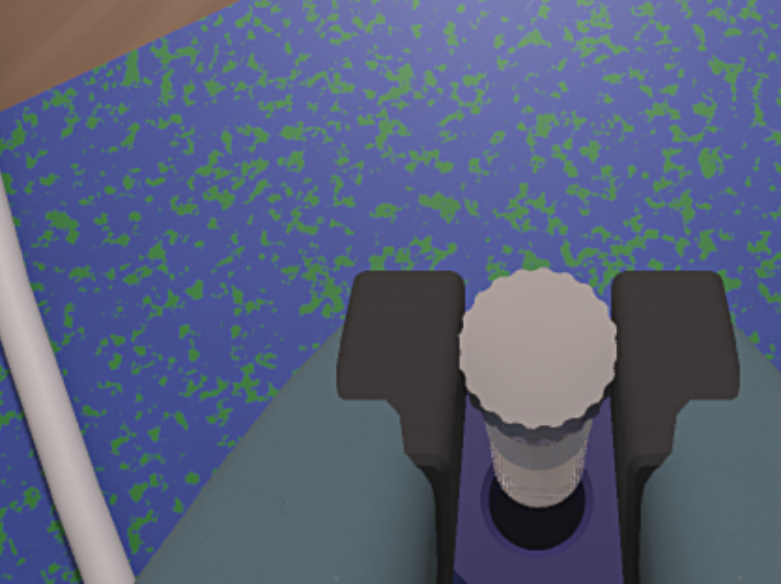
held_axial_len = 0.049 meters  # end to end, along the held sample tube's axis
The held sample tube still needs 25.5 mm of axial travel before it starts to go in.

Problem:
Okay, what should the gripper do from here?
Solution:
It's lined up and straight, so slide it straight in.

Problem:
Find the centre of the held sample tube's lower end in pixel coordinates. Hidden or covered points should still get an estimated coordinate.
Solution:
[538, 461]

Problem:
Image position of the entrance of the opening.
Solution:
[537, 498]

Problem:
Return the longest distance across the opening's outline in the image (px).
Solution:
102 px

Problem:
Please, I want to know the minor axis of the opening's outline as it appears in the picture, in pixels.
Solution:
97 px

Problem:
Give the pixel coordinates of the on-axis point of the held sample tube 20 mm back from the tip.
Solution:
[538, 423]

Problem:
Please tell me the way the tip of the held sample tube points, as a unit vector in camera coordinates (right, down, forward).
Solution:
[0.00, 0.44, 0.90]

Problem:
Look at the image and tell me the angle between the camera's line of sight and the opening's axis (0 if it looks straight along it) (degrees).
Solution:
8 degrees

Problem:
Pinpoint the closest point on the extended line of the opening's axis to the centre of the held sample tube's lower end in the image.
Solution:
[536, 461]

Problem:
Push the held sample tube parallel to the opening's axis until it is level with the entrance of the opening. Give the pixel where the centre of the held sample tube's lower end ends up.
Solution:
[538, 497]

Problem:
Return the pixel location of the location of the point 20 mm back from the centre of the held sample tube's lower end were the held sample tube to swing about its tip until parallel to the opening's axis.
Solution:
[538, 423]
